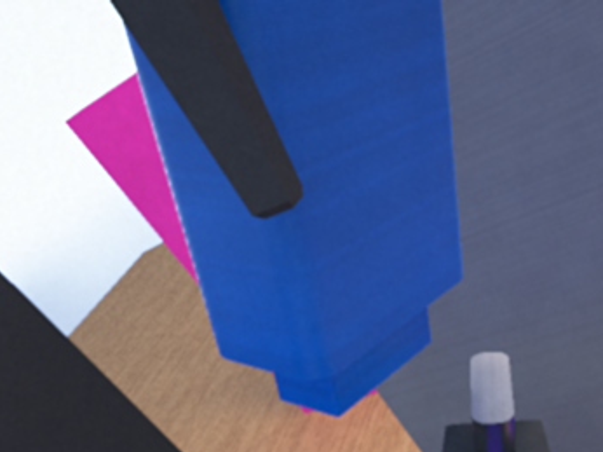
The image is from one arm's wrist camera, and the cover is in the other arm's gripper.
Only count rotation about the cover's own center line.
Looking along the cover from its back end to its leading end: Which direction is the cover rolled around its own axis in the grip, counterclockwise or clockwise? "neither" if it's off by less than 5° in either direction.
clockwise
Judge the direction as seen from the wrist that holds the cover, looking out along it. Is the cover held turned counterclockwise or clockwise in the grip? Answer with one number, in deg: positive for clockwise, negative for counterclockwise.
24.0
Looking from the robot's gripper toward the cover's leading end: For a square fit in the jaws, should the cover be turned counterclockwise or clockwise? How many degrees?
counterclockwise, 24.0°
